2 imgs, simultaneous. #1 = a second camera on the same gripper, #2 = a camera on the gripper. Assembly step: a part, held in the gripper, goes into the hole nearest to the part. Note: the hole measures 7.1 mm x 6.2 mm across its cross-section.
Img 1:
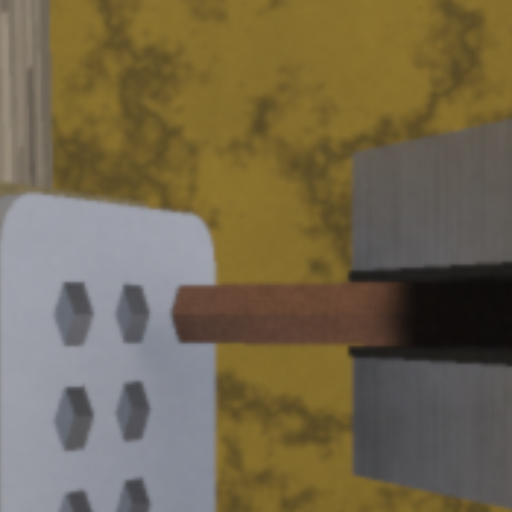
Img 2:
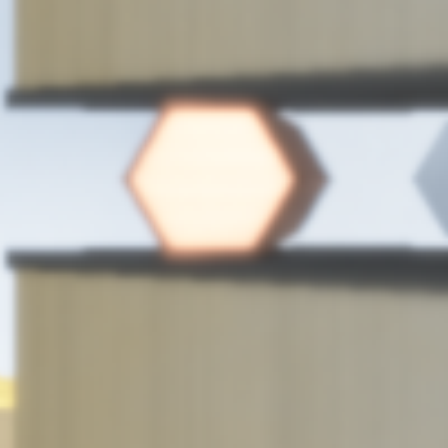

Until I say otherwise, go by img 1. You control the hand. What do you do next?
It's lined up and straight, so guide it straight in.
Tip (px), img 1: (184, 314)
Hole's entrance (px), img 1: (133, 313)
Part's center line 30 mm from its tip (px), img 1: (474, 314)
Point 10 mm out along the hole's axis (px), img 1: (218, 313)
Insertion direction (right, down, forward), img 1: [-0.87, 0.00, 0.49]
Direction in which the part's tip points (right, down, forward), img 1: [-0.87, 0.00, 0.49]
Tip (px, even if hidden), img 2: (262, 179)
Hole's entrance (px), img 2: (267, 179)
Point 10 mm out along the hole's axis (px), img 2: (259, 179)
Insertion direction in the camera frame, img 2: [0.26, 0.00, 0.96]
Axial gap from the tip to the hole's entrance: 6 mm
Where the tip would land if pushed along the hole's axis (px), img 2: (267, 178)
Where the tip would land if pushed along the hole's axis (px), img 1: (133, 314)

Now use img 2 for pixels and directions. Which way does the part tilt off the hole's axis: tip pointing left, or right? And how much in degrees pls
0 deg

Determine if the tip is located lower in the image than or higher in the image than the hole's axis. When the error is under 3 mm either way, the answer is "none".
none
